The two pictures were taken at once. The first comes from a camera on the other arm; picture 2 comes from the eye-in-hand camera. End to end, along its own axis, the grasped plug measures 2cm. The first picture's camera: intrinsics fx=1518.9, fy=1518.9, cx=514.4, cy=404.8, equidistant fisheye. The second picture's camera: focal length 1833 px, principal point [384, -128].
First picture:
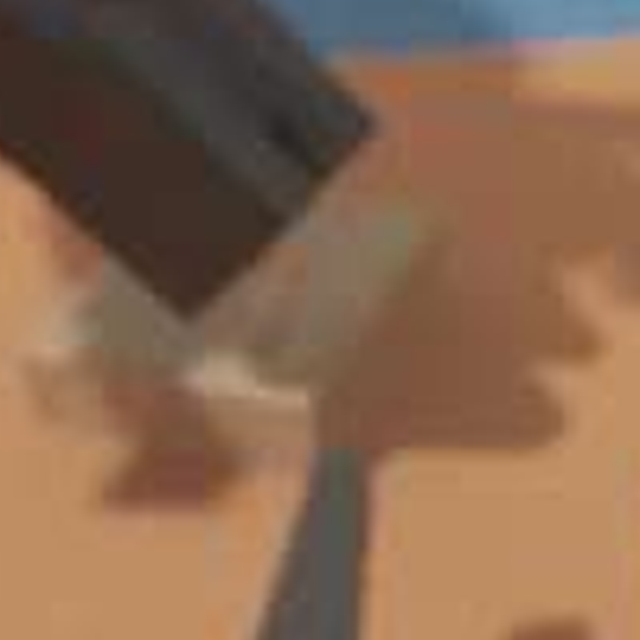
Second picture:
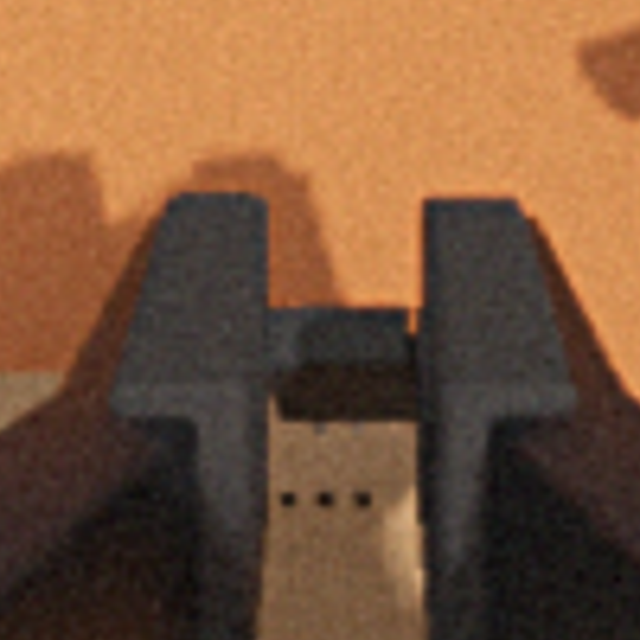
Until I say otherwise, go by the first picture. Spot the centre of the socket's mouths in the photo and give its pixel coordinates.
[269, 339]
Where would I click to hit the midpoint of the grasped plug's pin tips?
[276, 299]
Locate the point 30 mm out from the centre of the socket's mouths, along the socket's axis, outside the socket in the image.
[239, 95]
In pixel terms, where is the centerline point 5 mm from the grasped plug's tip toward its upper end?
[269, 257]
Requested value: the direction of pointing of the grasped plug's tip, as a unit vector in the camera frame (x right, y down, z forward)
[0.06, 0.85, 0.52]
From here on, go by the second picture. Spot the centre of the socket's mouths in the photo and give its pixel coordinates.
[326, 500]
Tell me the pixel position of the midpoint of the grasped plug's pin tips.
[357, 427]
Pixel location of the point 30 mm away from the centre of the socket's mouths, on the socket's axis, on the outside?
[330, 328]
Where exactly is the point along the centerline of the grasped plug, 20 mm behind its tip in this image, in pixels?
[335, 333]
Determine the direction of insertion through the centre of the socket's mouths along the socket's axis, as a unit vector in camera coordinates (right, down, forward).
[-0.03, 0.59, 0.80]
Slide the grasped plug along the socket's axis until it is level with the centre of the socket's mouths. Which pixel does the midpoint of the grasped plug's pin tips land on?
[355, 463]
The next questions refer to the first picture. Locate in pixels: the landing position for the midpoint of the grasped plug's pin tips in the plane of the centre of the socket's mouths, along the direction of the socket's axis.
[283, 352]
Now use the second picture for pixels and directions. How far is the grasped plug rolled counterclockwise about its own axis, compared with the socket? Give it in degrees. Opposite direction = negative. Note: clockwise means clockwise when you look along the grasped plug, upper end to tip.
0
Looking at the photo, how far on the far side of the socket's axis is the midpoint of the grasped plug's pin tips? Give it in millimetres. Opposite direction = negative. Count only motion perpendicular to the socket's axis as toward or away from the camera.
2.6
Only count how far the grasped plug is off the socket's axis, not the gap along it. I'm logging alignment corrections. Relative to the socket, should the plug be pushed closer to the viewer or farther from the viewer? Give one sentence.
It should be pushed closer to the viewer.
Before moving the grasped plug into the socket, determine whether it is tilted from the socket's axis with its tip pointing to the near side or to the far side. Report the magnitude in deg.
Far side, 5°
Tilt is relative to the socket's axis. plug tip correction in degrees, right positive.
-5
